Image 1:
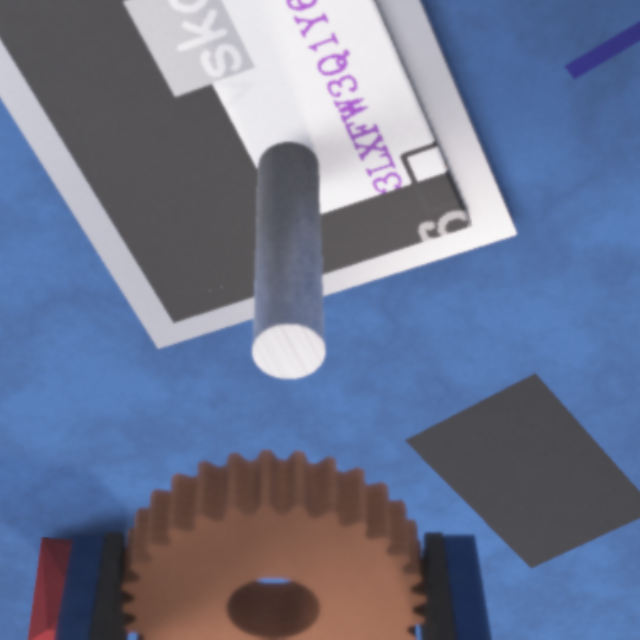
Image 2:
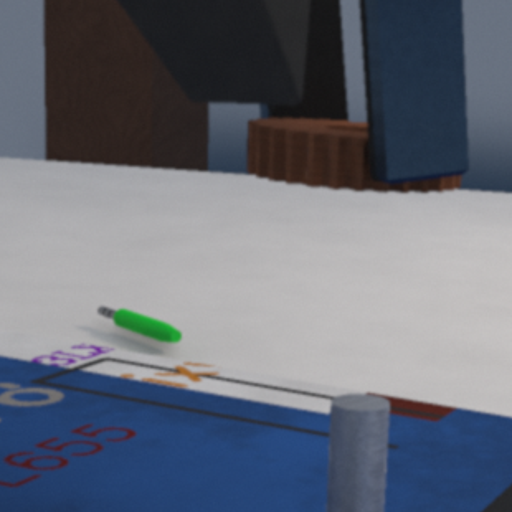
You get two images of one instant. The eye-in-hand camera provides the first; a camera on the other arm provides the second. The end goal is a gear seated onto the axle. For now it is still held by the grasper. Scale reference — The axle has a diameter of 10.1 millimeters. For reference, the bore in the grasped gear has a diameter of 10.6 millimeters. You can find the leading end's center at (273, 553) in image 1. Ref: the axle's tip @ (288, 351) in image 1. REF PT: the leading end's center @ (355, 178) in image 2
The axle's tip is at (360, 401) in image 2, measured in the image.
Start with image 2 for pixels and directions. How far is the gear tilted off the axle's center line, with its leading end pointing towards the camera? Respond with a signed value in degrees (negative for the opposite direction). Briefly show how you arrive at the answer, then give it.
If it were straight, the gear would be seen about 84° from end-on
It's seen about 84° from end-on
Its rear end leans 84 - 84 = 0°
=> 0
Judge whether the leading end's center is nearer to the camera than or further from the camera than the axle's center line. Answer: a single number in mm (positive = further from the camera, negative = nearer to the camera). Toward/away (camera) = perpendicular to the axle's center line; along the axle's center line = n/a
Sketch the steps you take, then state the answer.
Image 2: leading end at (355, 178), axle at (360, 401)
Image 1: leading end at (273, 553), axle at (288, 351)
Let g be the gap along the axis, d the offset away from image 2's camera, and s the offset to the right in image 2
s ≈ -2.6 mm
In image 2 it looks 36.7 mm out along the axis: 0.96 g + 0.29 d = 36.7
In image 1 it looks -1.8 mm across the axis (right is positive): 0.89 d - 0.46 s = -1.8
Solving: g = 39.2 mm, d = -3.4 mm
=> -3.4
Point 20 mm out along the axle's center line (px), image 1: (289, 456)
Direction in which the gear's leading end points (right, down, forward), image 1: [0.00, -0.58, 0.81]
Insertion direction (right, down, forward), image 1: [0.00, -0.58, 0.81]
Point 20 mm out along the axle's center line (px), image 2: (365, 290)
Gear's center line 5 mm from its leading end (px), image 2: (356, 147)
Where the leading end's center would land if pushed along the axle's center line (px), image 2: (345, 407)
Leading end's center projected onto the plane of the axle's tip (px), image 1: (275, 331)
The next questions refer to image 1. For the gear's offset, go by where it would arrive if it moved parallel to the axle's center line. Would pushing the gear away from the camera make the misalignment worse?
No
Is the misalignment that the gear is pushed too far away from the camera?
No
